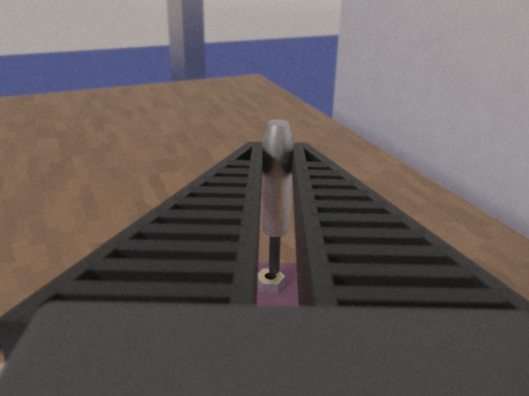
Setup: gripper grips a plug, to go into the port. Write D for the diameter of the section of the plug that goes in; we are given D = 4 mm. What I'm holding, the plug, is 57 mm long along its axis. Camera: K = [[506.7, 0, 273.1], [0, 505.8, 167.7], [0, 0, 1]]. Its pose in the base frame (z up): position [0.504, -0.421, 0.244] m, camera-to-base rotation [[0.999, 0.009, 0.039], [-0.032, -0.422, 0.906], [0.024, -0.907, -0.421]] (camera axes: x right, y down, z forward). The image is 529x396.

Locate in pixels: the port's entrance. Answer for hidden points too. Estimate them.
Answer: (270, 276)

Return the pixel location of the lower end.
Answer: (274, 271)

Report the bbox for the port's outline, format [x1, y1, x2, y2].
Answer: [264, 272, 276, 279]

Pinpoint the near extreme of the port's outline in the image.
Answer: (270, 279)

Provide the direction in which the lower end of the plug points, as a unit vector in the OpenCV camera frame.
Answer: [-0.02, 0.91, 0.42]

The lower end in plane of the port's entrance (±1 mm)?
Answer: yes

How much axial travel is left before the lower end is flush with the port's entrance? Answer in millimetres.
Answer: 0.2 mm

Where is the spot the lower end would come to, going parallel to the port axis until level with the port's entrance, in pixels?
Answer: (274, 272)

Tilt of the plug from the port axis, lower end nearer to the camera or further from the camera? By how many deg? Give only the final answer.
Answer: 0.0°

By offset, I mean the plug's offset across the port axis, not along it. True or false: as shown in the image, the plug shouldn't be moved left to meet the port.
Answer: False

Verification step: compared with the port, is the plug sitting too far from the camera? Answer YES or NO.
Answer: YES

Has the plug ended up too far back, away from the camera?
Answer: Yes

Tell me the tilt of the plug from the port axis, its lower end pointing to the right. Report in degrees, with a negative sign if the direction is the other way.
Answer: 0.0

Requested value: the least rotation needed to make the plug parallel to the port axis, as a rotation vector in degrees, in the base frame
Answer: [0, 0, 0]

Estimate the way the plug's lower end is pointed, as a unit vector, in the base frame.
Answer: [0.00, 0.00, -1.00]

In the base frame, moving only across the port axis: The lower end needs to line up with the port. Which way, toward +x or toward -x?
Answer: -x
